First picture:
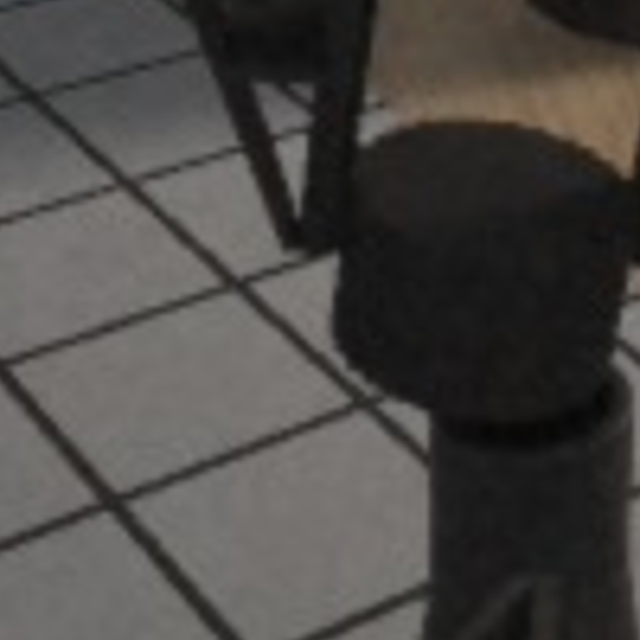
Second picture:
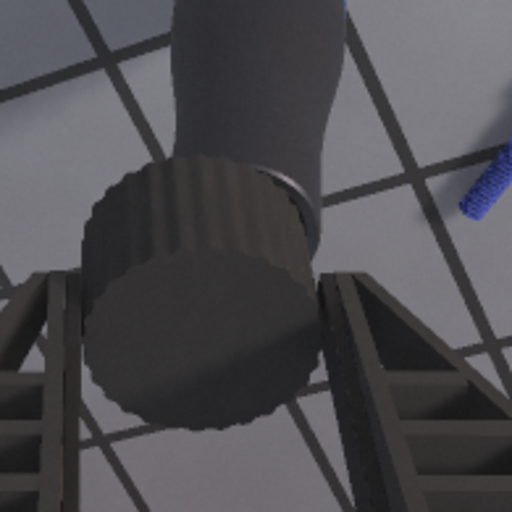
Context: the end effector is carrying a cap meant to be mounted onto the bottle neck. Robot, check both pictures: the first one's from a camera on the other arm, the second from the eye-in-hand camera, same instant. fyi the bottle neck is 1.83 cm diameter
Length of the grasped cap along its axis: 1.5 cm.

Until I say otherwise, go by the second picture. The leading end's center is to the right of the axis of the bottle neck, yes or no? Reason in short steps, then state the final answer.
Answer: Leading end at [192, 245], bottle neck at [240, 230]
Gap along the axis ≈ 5.3 mm
Pushed straight on, it lands at [196, 215]
Its miss has a component of 44.9 px to the left
Scale that way ≈ 8.78 px/mm
Offset = 44.9 / 8.78 = 5.1 mm
Answer: No
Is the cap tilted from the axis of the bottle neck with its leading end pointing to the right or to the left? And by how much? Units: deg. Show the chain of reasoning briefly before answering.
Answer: Leading end at [192, 245]
10 mm back along its center line: [199, 306]
If it were straight, that would be at [184, 305]
The difference has a component of 14.6 px to the right
At about 9.58 px/mm, that's 14.6 / 9.58 = 1.5 mm
Its tail end leans asin(1.5 / 10) = 9° that way, so its leading end points to the left
Answer: Left, 9 deg
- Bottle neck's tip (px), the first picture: [531, 393]
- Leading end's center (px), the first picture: [471, 339]
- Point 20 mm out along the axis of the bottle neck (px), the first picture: [532, 197]
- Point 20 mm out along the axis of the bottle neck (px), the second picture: [229, 352]
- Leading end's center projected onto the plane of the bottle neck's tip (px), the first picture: [472, 389]
